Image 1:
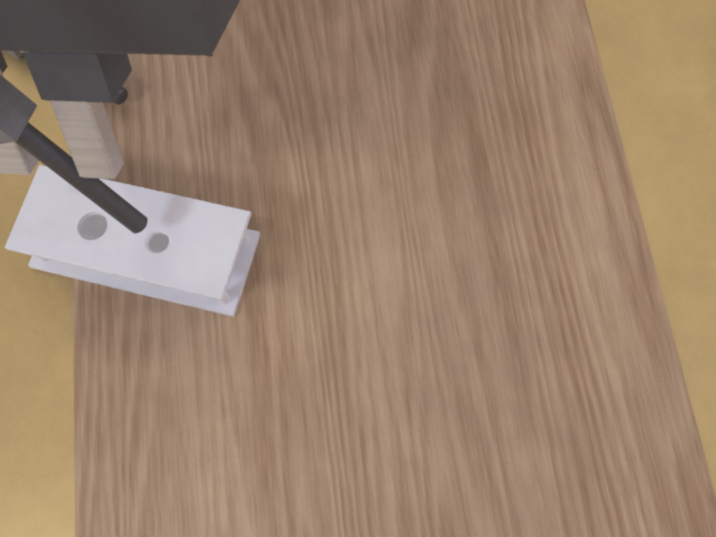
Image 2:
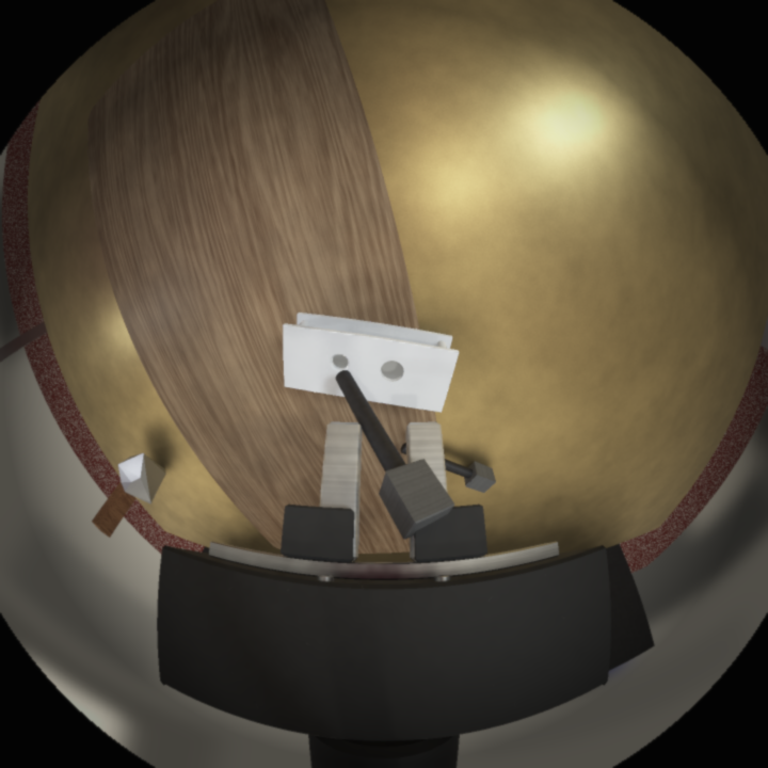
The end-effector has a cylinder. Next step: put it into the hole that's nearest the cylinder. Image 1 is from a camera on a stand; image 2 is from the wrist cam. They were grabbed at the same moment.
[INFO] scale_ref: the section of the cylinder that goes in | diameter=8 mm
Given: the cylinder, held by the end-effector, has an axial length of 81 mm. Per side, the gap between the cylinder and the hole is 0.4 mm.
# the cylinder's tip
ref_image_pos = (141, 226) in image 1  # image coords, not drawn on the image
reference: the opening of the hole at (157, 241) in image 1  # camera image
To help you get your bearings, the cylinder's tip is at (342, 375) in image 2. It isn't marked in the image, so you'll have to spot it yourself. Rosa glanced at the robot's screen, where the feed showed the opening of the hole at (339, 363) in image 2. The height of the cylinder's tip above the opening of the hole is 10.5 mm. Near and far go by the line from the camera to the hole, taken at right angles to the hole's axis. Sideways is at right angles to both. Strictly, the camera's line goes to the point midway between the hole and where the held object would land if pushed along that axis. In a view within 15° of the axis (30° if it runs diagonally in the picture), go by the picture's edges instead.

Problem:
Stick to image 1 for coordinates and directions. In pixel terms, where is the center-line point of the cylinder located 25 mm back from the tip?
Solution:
(93, 188)
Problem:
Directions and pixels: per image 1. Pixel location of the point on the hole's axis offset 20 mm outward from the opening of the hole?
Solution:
(142, 221)
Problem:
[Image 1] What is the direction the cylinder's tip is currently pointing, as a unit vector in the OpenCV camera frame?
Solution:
[0.51, 0.51, 0.69]
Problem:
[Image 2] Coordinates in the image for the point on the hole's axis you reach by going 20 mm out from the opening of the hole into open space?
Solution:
(330, 381)
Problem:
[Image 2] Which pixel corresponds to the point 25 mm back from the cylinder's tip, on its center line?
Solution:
(361, 409)
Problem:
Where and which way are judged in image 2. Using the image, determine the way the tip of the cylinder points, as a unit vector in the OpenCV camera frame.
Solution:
[-0.43, -0.61, 0.66]
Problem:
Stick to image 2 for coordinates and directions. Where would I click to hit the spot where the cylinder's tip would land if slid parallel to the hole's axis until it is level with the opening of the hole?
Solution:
(346, 366)
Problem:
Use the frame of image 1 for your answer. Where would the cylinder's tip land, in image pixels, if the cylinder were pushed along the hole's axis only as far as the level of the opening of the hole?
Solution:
(149, 236)
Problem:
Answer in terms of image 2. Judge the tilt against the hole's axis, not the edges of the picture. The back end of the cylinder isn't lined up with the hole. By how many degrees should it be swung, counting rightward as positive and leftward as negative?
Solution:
-32°
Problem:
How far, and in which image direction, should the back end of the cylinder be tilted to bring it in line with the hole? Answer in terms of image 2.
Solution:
32° to the left
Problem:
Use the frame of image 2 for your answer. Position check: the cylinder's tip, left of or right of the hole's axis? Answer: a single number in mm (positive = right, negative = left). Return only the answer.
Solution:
4.1
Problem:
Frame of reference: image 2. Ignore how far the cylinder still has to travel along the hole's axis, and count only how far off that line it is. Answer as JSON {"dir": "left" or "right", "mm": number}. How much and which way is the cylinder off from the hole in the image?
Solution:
{"dir": "right", "mm": 4.1}
